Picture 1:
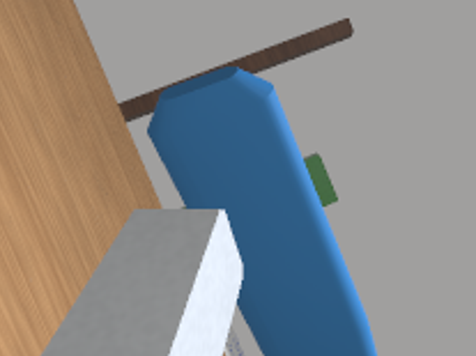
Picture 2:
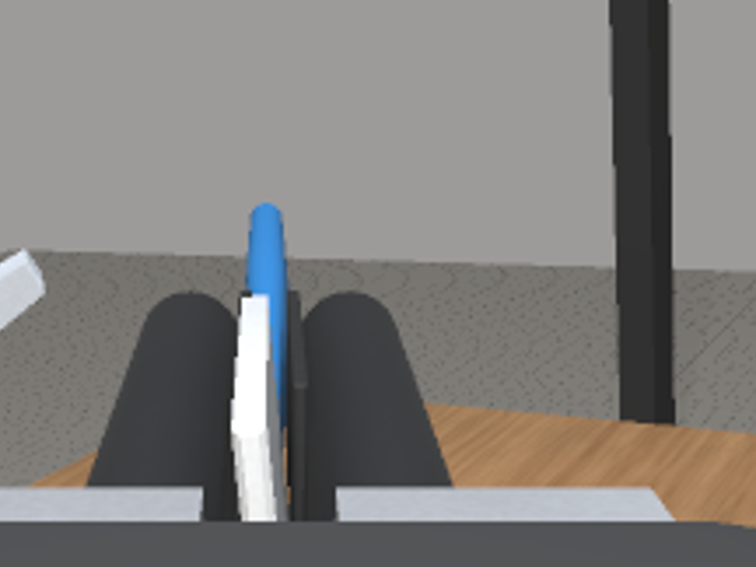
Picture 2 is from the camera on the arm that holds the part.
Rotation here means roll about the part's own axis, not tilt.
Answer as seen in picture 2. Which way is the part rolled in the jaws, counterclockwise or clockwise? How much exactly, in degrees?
counterclockwise, 5.5°

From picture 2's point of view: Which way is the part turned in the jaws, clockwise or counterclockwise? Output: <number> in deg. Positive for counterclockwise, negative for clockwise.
5.5

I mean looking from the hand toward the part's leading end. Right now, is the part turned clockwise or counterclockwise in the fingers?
counterclockwise
